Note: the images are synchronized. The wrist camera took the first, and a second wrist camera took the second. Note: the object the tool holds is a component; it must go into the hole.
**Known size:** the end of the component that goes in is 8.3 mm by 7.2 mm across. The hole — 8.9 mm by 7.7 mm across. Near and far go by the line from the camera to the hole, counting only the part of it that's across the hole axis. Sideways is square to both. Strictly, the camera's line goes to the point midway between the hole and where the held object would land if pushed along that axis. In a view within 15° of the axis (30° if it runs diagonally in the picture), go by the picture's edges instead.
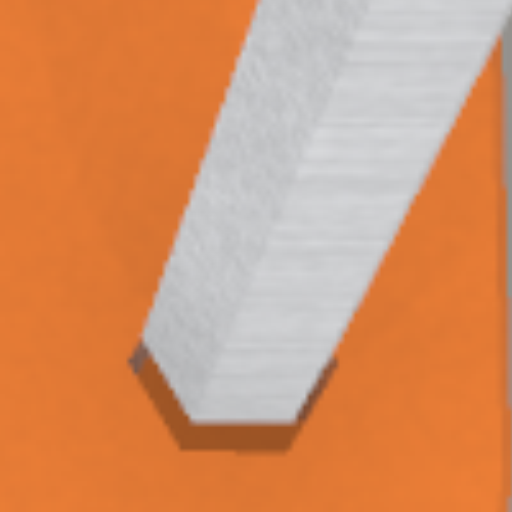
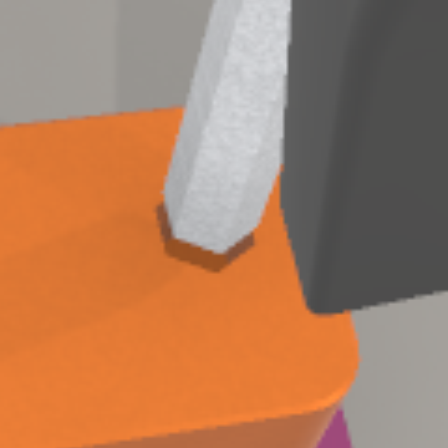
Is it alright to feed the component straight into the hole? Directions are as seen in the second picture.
Yes. It's lined up and straight, so slide it straight in.
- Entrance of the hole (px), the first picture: [233, 362]
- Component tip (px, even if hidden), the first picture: [239, 342]
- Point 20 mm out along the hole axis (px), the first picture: [302, 199]
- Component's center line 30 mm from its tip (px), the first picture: [358, 69]
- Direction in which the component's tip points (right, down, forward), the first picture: [-0.02, 0.13, 0.99]
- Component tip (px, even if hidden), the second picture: [209, 212]
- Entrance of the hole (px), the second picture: [205, 225]
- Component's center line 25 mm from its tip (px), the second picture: [264, 41]
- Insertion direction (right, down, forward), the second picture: [-0.18, 0.32, 0.93]
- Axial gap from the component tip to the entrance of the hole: 2.6 mm
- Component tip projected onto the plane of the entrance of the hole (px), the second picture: [204, 226]
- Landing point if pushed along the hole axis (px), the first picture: [231, 360]
